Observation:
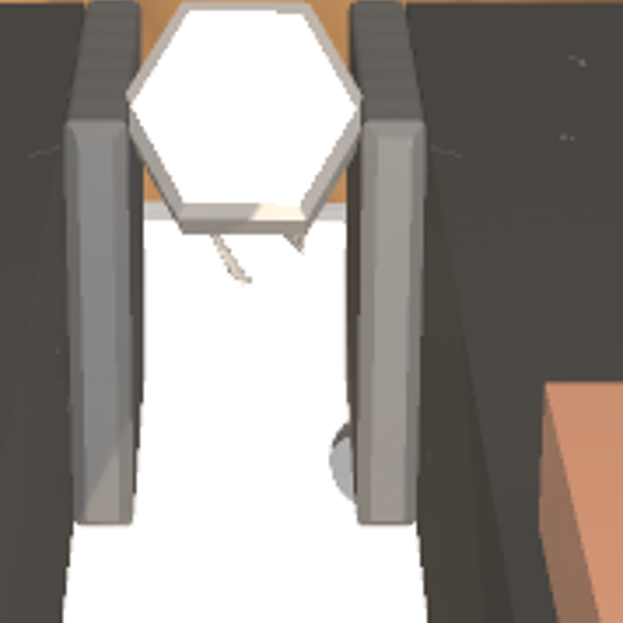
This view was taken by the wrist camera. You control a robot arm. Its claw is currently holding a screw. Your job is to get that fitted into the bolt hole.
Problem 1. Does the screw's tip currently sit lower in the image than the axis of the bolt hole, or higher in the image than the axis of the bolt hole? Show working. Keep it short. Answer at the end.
Tip at (254, 236), bolt hole at (380, 460)
Gap along the axis ≈ 36.5 mm
Pushed straight in, it lands at (254, 320)
Its miss has a component of 139.4 px up in the image
Scale that way ≈ 16.52 px/mm
Offset = 139.4 / 16.52 = 8.4 mm
So: Higher
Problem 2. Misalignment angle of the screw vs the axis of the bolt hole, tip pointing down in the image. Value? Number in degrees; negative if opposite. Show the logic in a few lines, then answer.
Tip at (254, 236)
30 mm back along its center line: (245, 131)
If it were straight, that would be at (255, 121)
The difference has a component of 9.8 px down in the image
At about 26.67 px/mm, that's 9.8 / 26.67 = 0.4 mm
Its upper end leans asin(0.4 / 30) = 1° that way, so its tip points up in the image
So: -1
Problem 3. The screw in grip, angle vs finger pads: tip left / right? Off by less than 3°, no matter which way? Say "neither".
neither
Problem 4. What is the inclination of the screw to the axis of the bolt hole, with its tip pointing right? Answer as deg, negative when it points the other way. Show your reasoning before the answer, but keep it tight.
Tip at (254, 236)
30 mm back along its center line: (245, 131)
If it were straight, that would be at (255, 121)
The difference has a component of 9.8 px left
At about 27.12 px/mm, that's 9.8 / 27.12 = 0.4 mm
Its upper end leans asin(0.4 / 30) = 1° that way, so its tip points right
So: 1
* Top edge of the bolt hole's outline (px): (379, 409)
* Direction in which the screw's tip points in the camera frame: [0.01, 0.16, 0.99]
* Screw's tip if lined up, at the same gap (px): (415, 413)
